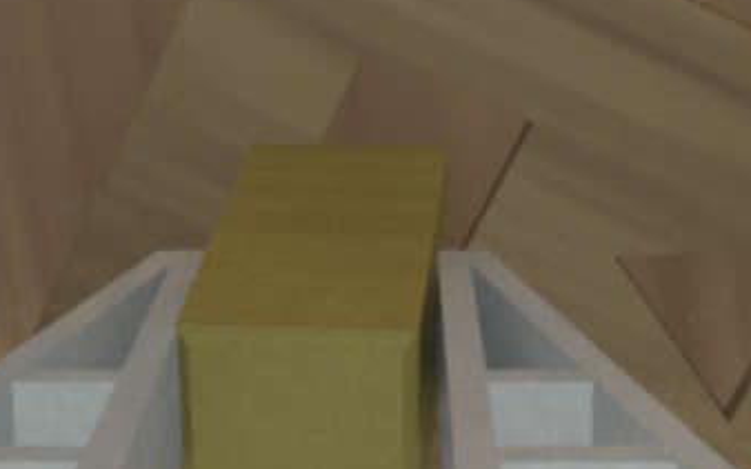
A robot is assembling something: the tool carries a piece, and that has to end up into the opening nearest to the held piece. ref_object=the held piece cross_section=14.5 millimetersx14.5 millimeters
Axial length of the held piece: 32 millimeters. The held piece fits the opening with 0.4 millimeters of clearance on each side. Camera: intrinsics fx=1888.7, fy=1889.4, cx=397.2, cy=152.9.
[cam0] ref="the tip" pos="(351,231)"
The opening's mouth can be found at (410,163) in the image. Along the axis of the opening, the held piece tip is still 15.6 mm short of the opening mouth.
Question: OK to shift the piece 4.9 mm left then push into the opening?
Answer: Not yet. That move goes the wrong way. Tilt the piece's back end 5.9° right and 3.4° closer to the camera, pivoting on its tip. Roll it 26.2° clockwise, as seen from its back end. Move the piece 4.9 mm right. Then push it straight in.
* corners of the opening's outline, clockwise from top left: (367,44), (533,122), (451,277), (288,204)
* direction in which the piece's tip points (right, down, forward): [0.08, -0.36, 0.93]
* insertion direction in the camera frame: [-0.02, -0.30, 0.95]
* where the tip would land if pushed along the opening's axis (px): (352,167)
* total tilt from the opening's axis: 6.8°
